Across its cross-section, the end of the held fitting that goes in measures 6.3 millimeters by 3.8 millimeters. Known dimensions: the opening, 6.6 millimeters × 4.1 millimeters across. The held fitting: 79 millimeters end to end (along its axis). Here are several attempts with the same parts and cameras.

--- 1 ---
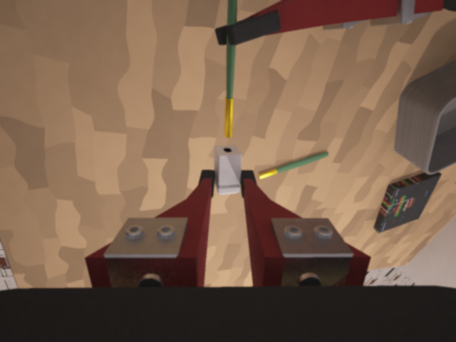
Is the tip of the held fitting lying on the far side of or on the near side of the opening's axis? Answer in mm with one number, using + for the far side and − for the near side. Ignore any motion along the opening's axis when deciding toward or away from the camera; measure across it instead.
0.0

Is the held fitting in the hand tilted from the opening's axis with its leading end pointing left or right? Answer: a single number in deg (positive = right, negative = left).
0

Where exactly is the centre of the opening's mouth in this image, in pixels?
(227, 150)

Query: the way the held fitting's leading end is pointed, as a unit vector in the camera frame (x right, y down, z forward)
[-0.04, 0.89, 0.45]

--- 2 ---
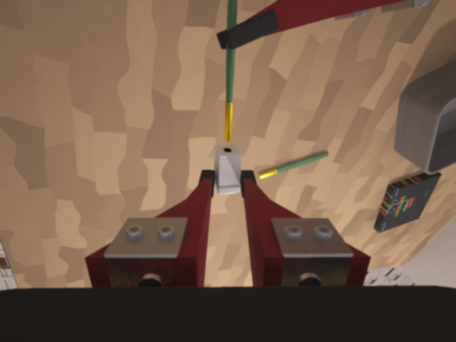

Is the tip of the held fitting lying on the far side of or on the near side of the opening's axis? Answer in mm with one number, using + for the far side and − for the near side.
-0.1

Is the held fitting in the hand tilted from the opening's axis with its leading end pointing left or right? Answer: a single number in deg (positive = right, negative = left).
0

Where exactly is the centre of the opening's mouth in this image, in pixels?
(227, 150)

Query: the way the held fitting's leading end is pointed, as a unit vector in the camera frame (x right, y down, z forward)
[-0.04, 0.89, 0.45]

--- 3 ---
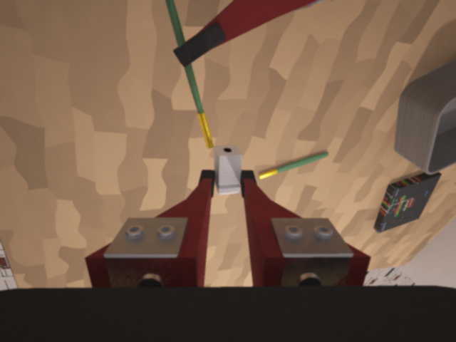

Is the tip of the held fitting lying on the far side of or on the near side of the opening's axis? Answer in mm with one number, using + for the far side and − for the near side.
3.4

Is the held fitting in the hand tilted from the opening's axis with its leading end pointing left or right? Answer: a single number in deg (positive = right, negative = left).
14

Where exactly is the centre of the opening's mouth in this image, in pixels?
(227, 150)

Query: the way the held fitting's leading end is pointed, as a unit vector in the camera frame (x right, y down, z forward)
[0.21, 0.84, 0.49]
